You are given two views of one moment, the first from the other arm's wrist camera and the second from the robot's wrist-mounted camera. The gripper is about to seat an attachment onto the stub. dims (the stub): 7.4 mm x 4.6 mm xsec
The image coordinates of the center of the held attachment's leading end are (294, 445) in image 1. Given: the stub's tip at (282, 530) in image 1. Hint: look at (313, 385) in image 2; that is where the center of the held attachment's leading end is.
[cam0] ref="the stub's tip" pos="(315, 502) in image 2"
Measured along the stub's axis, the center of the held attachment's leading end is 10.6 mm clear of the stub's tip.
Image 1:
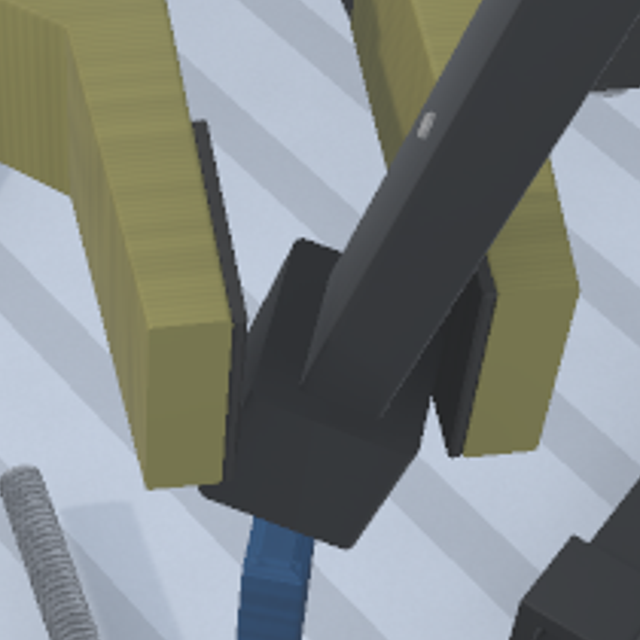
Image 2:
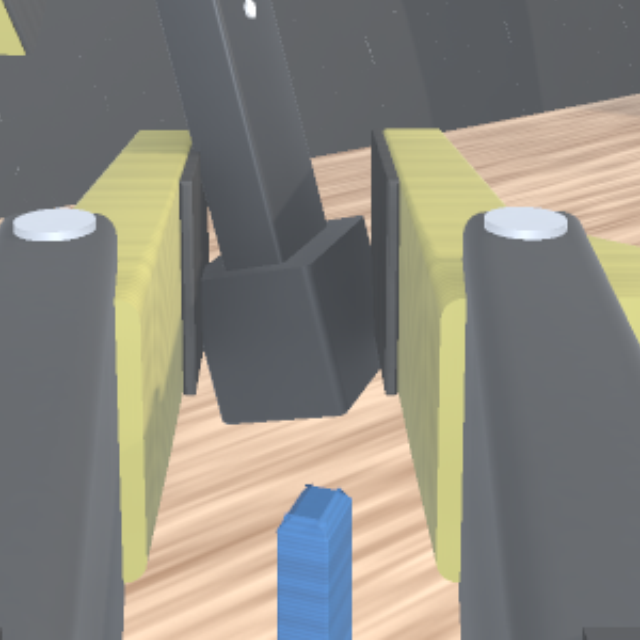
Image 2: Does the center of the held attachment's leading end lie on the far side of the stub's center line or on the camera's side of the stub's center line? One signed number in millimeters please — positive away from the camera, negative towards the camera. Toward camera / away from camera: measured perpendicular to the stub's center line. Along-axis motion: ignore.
0
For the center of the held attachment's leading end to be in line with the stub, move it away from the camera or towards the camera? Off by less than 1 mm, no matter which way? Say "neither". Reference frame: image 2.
neither
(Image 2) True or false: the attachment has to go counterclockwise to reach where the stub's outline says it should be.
True.
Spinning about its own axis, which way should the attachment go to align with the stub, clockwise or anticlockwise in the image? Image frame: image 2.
It should go anticlockwise.
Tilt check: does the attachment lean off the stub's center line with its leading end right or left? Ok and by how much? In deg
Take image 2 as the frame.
right, 14°
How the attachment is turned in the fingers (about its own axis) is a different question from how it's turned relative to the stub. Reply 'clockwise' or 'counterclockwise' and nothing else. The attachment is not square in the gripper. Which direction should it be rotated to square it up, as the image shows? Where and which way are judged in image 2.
counterclockwise
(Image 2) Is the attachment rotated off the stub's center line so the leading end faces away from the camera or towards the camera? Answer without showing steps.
towards
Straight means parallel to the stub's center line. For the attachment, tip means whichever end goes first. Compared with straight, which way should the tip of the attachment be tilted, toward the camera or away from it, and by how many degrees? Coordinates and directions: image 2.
Away from the camera, 5°
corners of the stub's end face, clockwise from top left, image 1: (265, 490), (314, 499), (299, 570), (249, 561)
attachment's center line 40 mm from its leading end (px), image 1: (528, 52)
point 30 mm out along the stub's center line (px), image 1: (312, 257)
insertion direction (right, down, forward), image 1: [0.00, 0.58, 0.82]
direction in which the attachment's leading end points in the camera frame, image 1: [-0.25, 0.51, 0.82]
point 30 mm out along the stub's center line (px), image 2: (314, 164)
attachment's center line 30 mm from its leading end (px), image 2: (226, 43)
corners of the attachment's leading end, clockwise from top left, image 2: (284, 359), (399, 347), (346, 417), (219, 427)
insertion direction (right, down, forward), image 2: [0.01, 0.99, 0.17]
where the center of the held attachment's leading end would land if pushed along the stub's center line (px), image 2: (313, 501)
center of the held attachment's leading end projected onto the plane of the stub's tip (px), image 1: (284, 531)
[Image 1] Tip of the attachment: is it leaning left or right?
Left.
